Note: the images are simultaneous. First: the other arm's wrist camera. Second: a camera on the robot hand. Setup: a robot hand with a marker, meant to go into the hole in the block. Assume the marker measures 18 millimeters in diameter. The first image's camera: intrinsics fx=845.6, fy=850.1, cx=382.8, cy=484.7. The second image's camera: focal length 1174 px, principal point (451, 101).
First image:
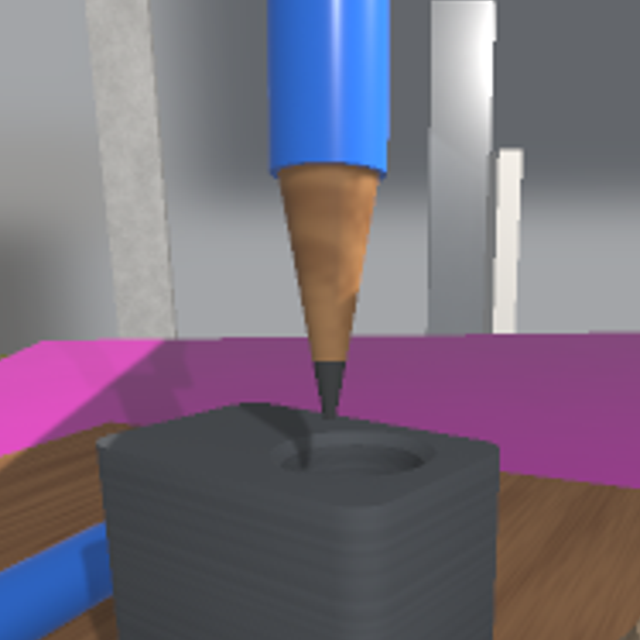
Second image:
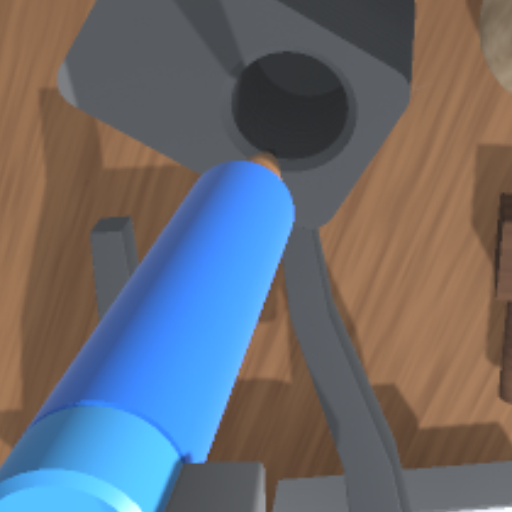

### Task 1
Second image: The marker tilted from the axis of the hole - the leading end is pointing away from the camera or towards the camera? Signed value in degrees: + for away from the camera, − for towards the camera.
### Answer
8.9

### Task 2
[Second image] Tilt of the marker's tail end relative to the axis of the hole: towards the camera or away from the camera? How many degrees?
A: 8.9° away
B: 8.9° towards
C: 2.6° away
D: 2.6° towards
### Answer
B

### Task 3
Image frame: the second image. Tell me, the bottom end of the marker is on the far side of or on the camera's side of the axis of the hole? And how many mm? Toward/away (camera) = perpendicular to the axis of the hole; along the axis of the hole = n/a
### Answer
6.8 mm to the far side

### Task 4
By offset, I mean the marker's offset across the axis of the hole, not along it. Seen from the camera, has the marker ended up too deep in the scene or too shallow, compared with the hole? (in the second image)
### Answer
Too deep

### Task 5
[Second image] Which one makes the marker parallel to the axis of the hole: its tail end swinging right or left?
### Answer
Right

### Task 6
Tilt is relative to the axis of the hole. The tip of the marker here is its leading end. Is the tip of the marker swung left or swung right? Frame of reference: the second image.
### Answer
It's swung right.

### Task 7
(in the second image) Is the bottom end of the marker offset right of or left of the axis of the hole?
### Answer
Left

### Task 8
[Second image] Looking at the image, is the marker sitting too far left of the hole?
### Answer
Yes
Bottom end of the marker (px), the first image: (329, 419)
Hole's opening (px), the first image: (352, 452)
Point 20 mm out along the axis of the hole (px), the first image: (350, 331)
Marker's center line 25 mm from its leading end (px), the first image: (328, 257)
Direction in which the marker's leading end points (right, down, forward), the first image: [0.00, 0.99, 0.15]
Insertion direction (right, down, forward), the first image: [0.01, 0.95, 0.31]
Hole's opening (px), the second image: (288, 110)
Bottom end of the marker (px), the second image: (271, 152)
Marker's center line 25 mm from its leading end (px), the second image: (251, 190)
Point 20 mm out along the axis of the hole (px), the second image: (276, 151)
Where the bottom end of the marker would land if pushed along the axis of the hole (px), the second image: (275, 138)
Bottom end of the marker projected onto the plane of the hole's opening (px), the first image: (330, 462)
